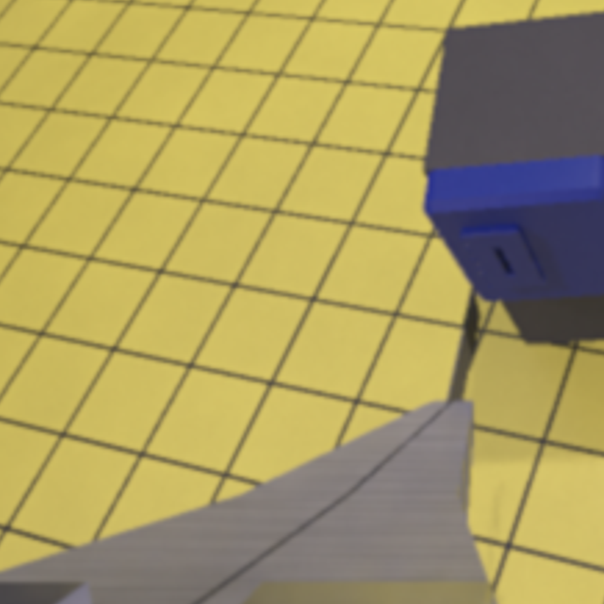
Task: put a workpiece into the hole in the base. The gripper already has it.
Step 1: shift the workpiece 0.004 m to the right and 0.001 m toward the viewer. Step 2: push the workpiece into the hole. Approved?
No. Swing the workpiece's rear end 4 degrees to the right and 9 degrees away from the viewer, pivoting on its leading end. Roll it 8 degrees anticlockwise, as seen from its rear end. Then make that move, and push it straight in.

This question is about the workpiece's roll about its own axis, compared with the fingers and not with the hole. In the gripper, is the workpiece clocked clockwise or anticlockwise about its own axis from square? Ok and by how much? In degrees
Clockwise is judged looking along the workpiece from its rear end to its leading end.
Can't tell exactly from this view: probably between 24 degrees clockwise and 4 degrees anticlockwise. A closer look or another angle would help.

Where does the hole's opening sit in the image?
[503, 262]

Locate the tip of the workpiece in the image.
[476, 302]

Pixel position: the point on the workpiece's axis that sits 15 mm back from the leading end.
[462, 364]

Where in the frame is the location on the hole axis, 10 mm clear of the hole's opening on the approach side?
[499, 305]

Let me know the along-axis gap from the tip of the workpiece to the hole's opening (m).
0.009 m

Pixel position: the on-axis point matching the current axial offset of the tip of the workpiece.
[499, 301]

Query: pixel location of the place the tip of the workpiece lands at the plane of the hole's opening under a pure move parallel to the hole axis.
[480, 263]

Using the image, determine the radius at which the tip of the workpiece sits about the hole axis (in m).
0.005 m
